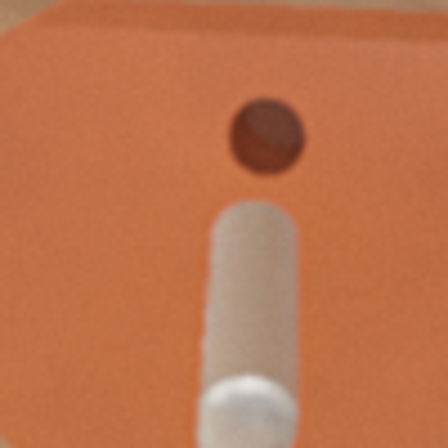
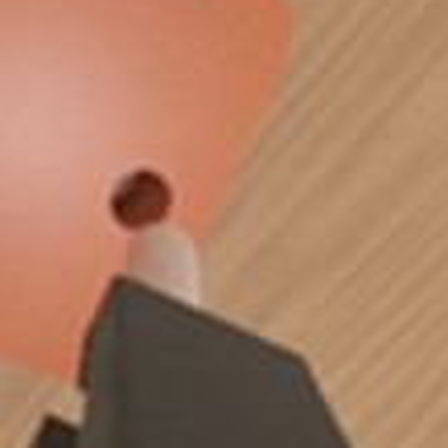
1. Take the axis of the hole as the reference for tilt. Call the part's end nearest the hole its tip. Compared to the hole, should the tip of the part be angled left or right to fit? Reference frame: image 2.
Left.
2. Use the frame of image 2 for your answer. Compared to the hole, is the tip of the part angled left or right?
Right.
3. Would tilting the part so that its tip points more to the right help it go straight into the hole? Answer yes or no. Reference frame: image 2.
no
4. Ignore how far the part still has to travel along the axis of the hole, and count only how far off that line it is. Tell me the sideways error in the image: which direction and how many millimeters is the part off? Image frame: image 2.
Left, 5.6 mm
